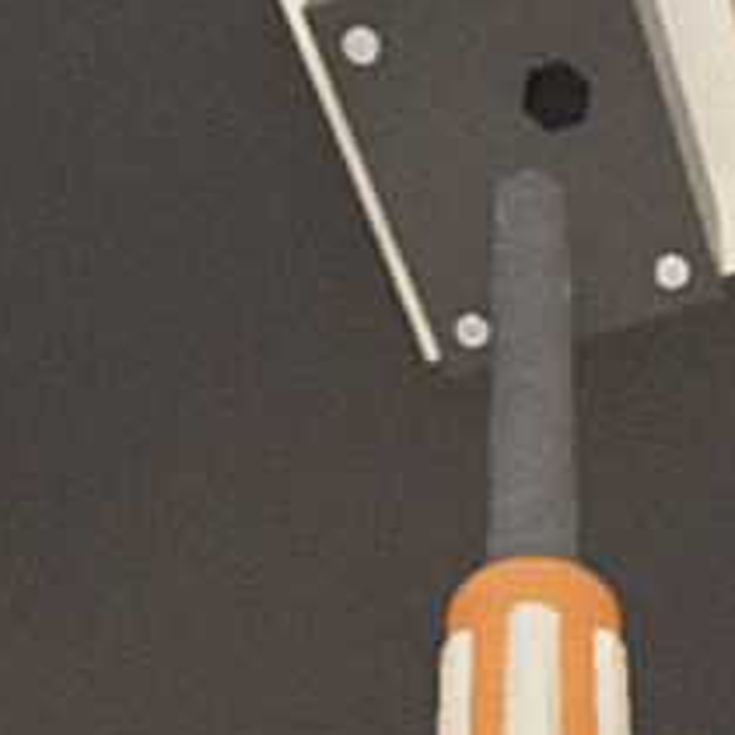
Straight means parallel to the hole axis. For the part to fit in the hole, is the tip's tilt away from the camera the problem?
No

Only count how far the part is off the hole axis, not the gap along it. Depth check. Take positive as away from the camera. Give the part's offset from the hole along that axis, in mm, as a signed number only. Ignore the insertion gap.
+6

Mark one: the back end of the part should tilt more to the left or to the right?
left

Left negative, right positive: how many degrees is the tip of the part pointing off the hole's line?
-4°

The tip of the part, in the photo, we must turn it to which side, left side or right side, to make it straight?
right

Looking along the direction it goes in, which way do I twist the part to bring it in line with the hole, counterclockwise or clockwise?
Twist it 4° clockwise.

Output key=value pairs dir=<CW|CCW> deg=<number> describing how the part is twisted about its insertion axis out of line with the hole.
dir=CCW deg=4

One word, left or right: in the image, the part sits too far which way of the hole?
left

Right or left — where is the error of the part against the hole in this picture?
Left

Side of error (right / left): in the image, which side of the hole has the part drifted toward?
Left
